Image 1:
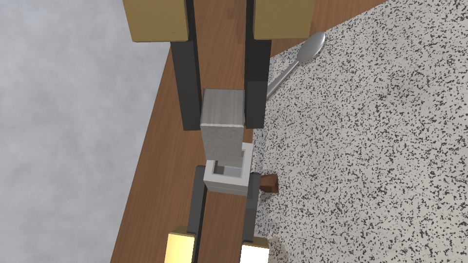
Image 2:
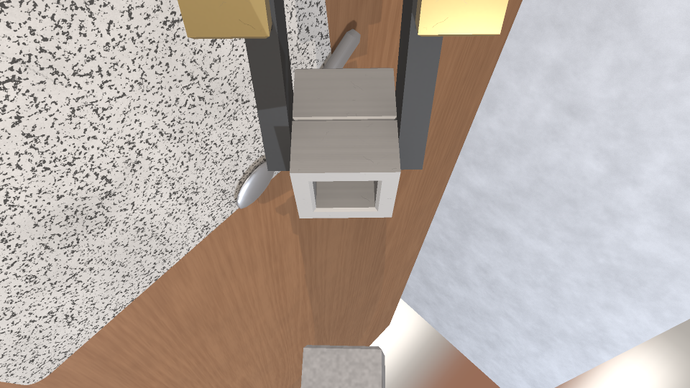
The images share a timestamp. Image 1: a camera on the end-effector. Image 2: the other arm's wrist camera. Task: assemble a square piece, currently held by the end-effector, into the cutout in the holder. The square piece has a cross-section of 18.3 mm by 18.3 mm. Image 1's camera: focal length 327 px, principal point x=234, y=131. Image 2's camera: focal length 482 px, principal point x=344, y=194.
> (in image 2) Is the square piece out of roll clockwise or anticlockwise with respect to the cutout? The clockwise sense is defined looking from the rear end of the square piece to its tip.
anticlockwise
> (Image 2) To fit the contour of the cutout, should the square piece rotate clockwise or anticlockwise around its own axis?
clockwise
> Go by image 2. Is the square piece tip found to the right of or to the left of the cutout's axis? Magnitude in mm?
0 mm
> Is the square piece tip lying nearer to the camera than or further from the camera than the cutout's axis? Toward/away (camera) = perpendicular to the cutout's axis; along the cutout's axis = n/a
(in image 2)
nearer
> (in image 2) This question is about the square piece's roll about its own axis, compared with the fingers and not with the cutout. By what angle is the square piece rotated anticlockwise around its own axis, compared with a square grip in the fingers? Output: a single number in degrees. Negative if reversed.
-4
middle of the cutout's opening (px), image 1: x=228, y=161
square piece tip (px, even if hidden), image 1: x=224, y=145
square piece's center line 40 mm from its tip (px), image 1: x=223, y=110
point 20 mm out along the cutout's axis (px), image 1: x=227, y=152
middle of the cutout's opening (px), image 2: x=345, y=197
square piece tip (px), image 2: x=346, y=349
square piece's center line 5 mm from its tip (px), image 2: x=346, y=370
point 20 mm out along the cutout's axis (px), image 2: x=346, y=261
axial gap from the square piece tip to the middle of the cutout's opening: 44 mm
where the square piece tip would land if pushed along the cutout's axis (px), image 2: x=345, y=192
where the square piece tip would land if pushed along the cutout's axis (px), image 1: x=228, y=166
